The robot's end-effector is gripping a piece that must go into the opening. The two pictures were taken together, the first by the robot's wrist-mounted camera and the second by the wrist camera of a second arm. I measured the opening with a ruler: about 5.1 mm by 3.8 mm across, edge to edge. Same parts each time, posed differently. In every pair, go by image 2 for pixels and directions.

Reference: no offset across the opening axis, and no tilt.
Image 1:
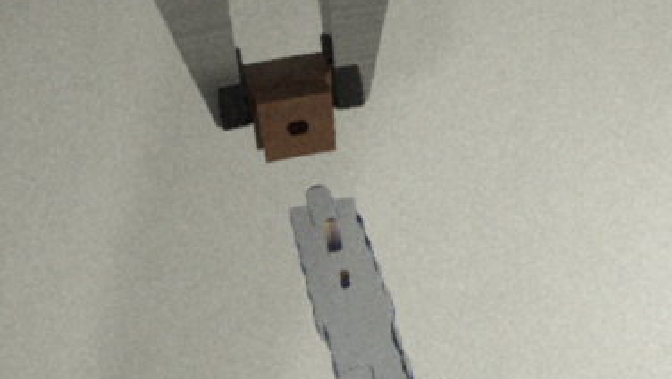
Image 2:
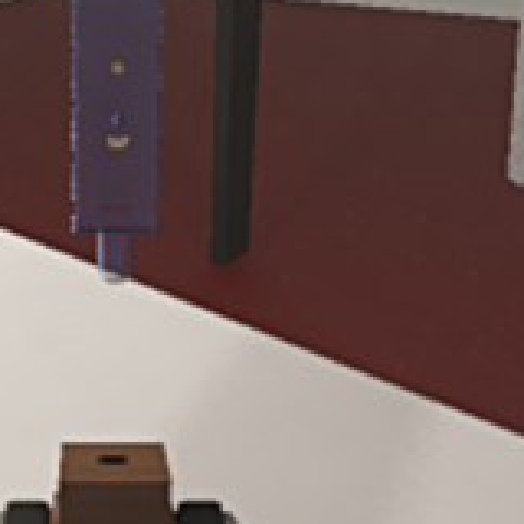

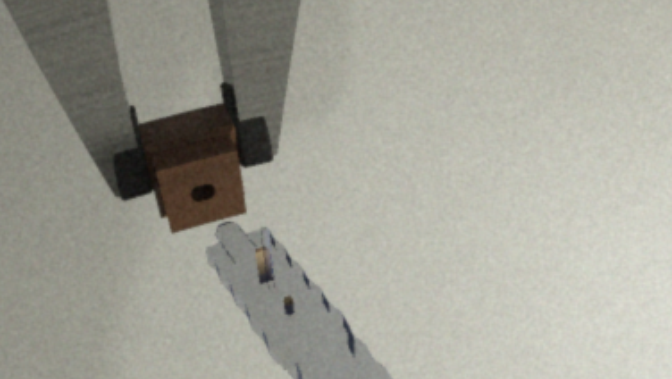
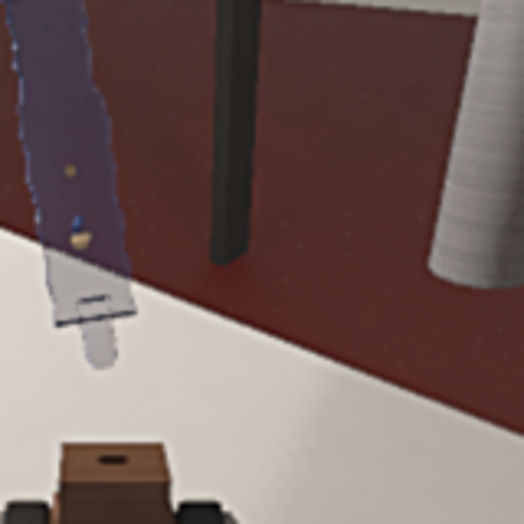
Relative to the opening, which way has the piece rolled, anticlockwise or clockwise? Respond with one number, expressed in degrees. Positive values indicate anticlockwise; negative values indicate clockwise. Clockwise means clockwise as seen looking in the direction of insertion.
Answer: -1.7
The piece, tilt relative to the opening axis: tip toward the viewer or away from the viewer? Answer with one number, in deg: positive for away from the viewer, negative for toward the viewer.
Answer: 1.3
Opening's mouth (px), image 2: (113, 459)
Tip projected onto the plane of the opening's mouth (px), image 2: (103, 460)

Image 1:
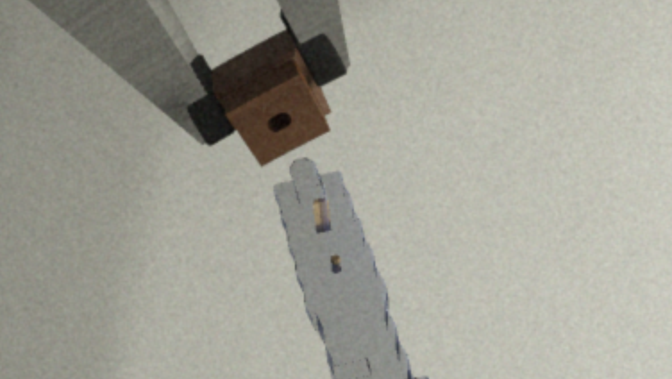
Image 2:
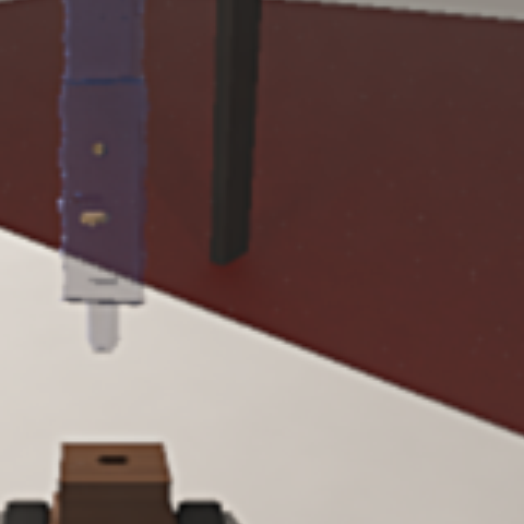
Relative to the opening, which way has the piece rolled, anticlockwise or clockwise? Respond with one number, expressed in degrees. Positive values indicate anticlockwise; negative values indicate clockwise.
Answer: -20.2
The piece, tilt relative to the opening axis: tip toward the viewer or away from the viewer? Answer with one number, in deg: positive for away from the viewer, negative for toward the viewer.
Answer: -4.2
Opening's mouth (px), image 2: (113, 459)
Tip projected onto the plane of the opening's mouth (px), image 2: (102, 458)
